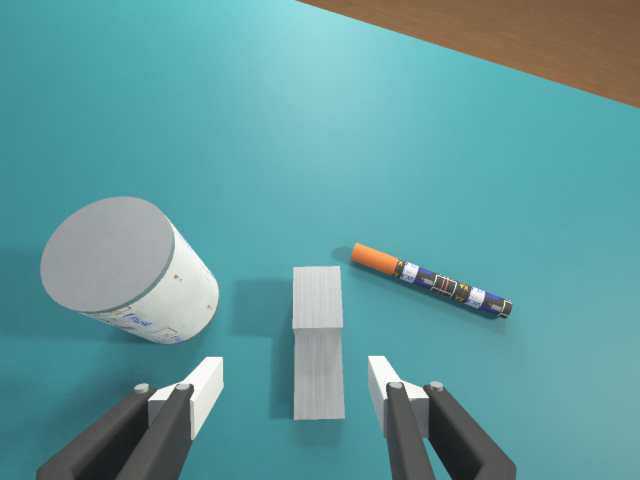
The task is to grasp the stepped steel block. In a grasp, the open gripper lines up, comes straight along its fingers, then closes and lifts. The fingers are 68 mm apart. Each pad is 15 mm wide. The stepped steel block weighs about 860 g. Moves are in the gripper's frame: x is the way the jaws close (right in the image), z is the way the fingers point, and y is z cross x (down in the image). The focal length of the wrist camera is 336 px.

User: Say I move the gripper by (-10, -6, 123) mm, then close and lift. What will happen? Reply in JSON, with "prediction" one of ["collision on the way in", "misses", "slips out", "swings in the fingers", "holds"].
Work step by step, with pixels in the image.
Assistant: Open fingertips: (252, 297) and (333, 297)
Their height above the table: 17 mm
Way in: a finger hits the stepped steel block at (342, 317).
Answer: {"prediction": "collision on the way in"}

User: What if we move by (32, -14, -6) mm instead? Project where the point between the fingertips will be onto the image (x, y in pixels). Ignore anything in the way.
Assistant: (365, 347)

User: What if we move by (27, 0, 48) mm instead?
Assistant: (344, 335)

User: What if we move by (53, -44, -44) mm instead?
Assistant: (445, 302)

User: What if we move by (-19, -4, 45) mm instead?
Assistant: (268, 331)
